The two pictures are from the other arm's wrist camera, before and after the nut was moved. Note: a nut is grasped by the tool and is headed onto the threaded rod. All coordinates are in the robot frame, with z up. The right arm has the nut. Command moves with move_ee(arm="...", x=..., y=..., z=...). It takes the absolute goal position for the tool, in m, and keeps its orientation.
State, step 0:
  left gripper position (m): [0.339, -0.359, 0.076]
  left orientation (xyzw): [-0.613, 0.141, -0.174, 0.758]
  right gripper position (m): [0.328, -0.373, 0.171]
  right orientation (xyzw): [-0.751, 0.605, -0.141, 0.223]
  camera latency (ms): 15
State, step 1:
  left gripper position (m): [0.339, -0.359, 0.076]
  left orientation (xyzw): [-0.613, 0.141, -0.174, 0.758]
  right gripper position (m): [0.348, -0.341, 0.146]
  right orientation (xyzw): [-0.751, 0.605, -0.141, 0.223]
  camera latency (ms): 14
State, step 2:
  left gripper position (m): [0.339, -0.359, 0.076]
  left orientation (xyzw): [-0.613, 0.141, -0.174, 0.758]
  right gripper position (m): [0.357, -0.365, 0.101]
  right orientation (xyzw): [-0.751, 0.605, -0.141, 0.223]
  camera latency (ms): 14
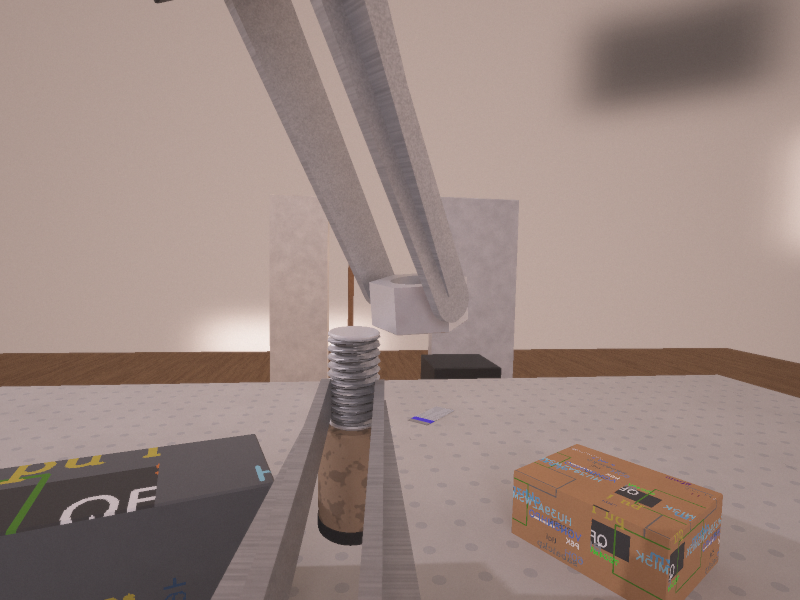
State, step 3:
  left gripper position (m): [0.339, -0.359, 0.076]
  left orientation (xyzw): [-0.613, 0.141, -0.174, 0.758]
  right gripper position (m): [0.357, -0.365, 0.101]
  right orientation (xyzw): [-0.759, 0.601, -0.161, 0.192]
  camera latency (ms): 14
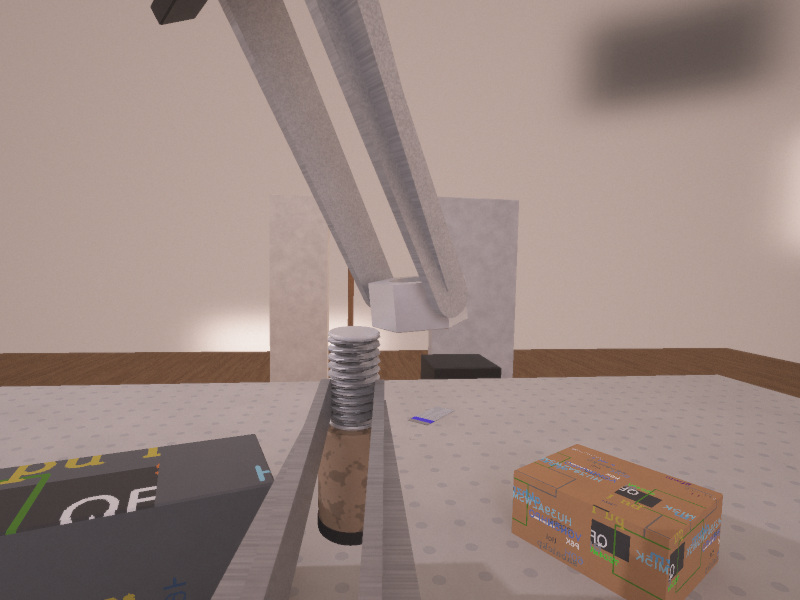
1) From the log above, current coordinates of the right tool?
[0.357, -0.365, 0.101]
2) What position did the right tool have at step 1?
[0.348, -0.341, 0.146]
